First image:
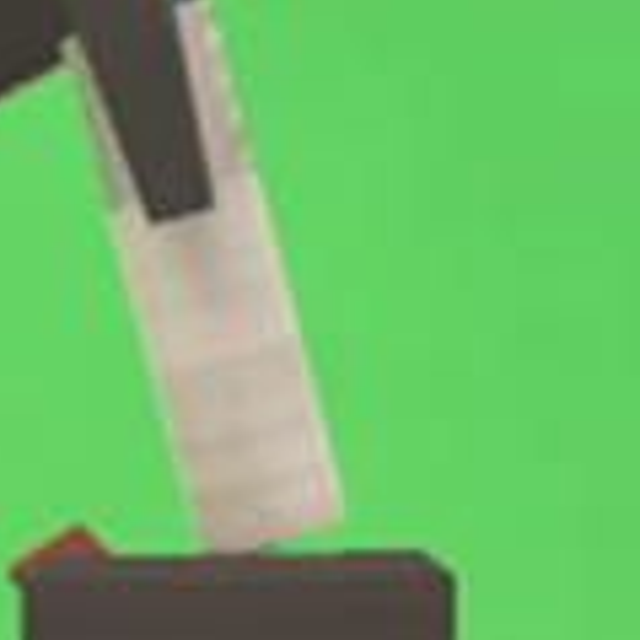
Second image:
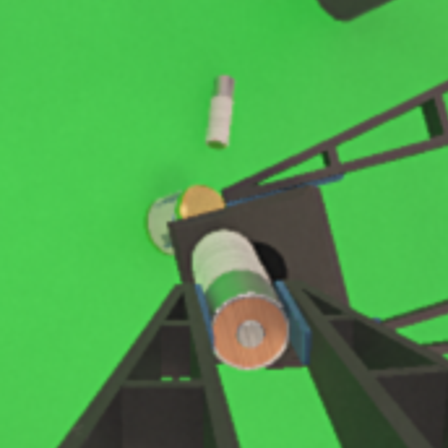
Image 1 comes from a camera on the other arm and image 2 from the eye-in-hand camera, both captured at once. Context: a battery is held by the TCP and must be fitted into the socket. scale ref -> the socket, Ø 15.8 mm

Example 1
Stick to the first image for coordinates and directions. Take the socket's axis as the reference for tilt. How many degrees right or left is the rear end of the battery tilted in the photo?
13° left.
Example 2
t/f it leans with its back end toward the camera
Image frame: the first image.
true
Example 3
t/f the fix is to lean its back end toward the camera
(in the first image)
false
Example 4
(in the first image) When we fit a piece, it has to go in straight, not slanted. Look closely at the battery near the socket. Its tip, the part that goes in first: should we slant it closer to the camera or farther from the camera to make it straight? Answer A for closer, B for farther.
A
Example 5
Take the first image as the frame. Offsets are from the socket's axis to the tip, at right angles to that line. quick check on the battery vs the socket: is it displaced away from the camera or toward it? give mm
away from the camera, 6.1 mm
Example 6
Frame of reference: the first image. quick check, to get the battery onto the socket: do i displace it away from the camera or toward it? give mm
toward the camera, 6.1 mm
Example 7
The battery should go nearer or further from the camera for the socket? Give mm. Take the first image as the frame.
Nearer, 6.1 mm.
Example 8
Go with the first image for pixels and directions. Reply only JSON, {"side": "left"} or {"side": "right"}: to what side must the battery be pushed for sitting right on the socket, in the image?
{"side": "left"}
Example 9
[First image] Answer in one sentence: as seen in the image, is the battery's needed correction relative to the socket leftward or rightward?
Its needed correction is leftward.
